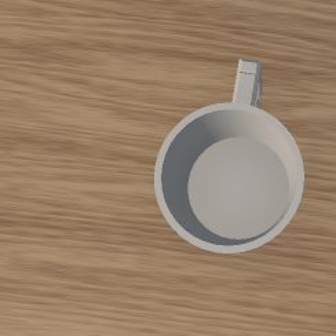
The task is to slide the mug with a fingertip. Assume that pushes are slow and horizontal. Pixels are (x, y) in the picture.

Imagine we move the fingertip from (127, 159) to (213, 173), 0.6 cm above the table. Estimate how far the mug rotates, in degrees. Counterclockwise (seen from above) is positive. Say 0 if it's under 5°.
0
